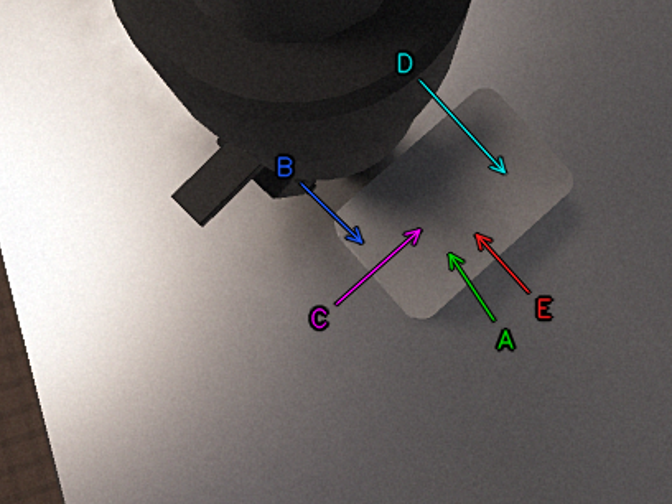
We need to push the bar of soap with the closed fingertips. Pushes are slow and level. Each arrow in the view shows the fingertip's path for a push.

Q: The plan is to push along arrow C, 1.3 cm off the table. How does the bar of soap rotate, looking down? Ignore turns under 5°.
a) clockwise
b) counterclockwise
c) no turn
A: c
